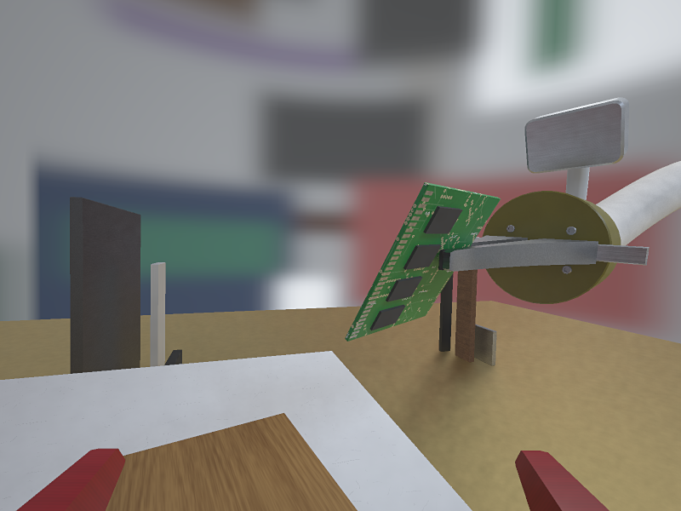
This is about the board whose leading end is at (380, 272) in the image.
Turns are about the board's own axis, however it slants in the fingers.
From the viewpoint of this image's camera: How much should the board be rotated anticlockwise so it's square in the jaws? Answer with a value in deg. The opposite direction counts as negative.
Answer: 29
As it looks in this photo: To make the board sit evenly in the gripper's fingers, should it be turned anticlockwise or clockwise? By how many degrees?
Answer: anticlockwise, 29 degrees
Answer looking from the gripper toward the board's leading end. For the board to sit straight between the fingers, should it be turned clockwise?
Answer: yes
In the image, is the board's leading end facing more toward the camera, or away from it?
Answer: toward
